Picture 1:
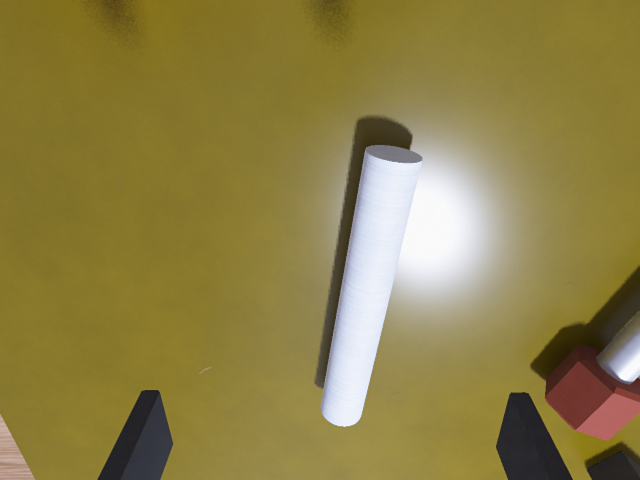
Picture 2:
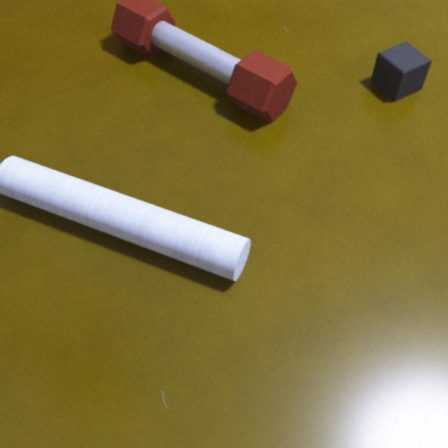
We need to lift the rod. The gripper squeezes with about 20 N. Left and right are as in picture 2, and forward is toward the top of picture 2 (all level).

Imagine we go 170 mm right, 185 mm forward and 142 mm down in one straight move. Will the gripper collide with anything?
Yes.
